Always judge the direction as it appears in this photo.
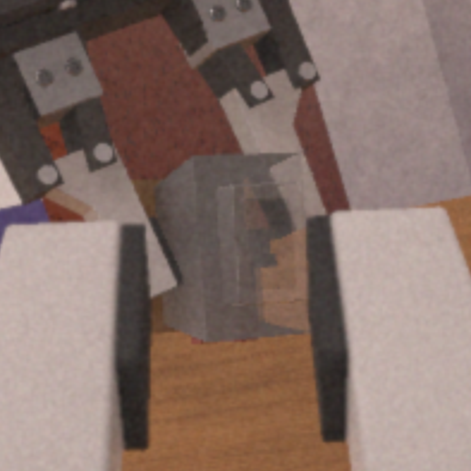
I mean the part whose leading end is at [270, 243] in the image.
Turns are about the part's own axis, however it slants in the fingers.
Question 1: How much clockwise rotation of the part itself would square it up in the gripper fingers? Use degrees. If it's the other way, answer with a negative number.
-19
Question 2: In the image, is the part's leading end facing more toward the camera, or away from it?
toward
